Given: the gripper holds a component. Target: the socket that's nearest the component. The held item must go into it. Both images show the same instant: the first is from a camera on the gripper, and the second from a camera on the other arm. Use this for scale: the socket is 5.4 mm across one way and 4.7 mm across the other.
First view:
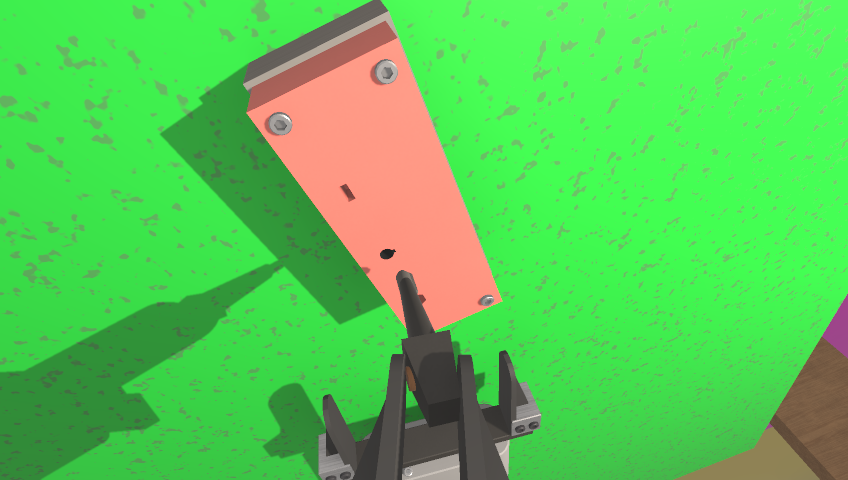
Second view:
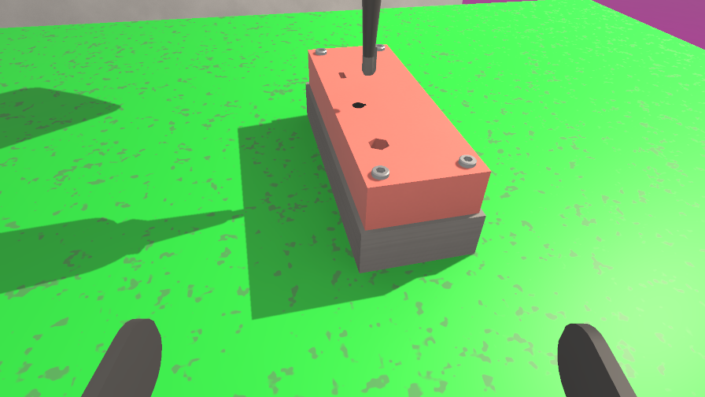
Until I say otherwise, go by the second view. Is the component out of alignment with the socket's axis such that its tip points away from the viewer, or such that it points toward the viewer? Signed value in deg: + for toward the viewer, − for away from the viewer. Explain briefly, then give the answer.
If it were straight, the component would be seen about 66° from end-on
It's seen about 75° from end-on
Its rear end leans 75 - 66 = 9° away from the viewer, so its tip points toward the viewer
Answer: +9

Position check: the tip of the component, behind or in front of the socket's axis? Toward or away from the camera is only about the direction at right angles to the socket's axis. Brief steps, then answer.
The second view: tip at [367, 74], socket at [358, 105]
The first view: tip at [401, 273], socket at [386, 254]
Let g be the gap along the axis, d the offset away from the second view's camera, and s the offset to the right in the second view
s ≈ 3.0 mm
In the second view it looks 11.0 mm out along the axis: 0.89 g + 0.46 d = 11.0
In the first view it looks 7.0 mm out along the axis: 0.68 g - 0.74 d + 0.02 s = 7.0
Solving: g = 11.7 mm, d = 1.3 mm
Answer: Behind

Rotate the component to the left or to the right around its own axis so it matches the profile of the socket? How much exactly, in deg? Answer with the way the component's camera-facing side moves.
21 degrees right
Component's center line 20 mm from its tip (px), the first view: [415, 316]
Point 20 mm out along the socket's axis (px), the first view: [398, 298]
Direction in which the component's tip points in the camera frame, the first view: [-0.22, -0.51, 0.83]
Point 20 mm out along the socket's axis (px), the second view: [360, 53]
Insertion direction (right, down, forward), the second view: [-0.02, 0.76, 0.65]
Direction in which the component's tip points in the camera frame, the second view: [-0.03, 0.85, 0.53]
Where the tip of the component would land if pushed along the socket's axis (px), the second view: [366, 103]
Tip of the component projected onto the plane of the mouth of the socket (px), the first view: [395, 249]

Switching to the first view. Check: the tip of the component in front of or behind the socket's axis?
In front

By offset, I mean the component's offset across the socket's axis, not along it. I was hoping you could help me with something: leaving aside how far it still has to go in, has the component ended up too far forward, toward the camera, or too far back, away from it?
forward
